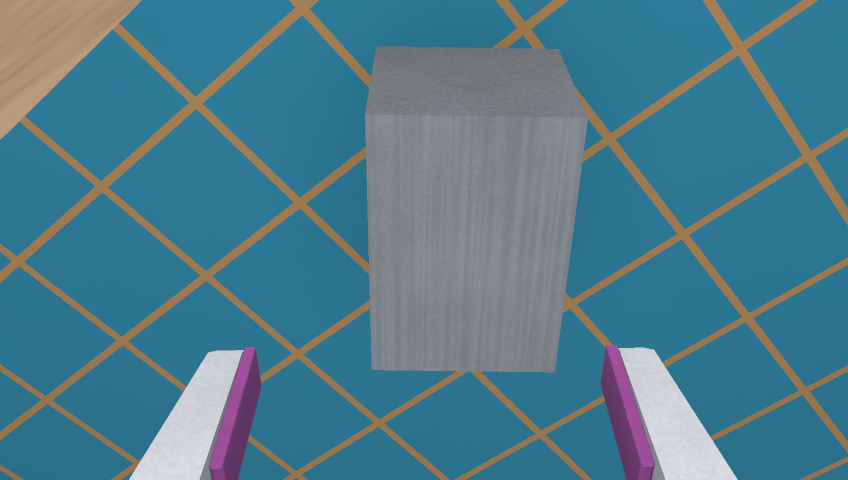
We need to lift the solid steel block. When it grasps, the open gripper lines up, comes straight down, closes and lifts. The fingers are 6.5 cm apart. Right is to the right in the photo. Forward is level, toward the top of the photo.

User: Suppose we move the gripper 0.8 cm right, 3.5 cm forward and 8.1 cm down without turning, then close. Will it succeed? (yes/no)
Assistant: no
